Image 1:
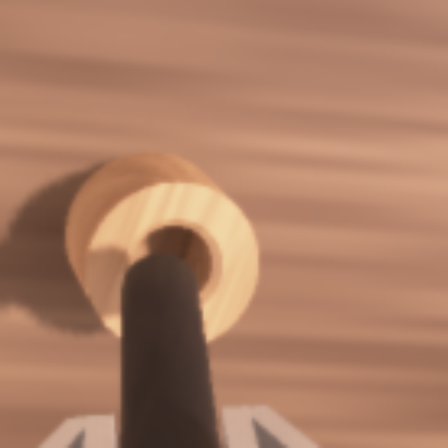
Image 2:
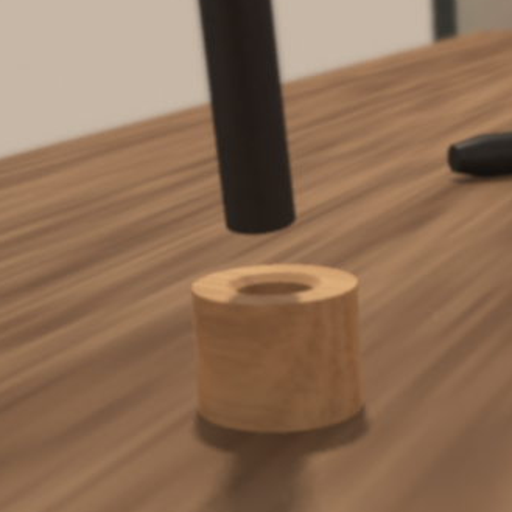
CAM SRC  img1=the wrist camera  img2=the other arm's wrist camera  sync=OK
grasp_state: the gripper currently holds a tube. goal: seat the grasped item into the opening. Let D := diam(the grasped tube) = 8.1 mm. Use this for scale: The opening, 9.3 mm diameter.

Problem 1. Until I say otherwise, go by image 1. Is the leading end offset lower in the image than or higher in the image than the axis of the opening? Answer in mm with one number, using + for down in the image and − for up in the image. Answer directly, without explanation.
0
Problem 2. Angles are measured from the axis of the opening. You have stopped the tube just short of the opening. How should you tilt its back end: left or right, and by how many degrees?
Right, 11°
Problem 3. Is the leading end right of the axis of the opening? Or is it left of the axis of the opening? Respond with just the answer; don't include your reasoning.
left
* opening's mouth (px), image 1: (173, 268)
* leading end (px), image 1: (160, 290)
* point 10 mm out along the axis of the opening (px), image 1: (194, 296)
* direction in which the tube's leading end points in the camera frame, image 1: [-0.06, -0.34, 0.94]
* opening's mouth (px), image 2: (274, 283)
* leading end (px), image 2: (260, 221)
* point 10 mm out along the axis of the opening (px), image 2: (270, 199)
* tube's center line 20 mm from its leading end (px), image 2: (241, 53)
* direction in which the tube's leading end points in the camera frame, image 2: [0.12, 0.96, 0.26]
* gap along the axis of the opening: 8 mm
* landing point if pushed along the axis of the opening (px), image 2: (264, 289)
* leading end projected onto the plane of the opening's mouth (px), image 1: (145, 268)
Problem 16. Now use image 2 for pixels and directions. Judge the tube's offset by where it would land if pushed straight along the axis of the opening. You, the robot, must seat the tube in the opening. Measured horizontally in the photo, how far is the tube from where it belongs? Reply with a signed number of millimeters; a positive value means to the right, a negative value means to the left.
-1 mm
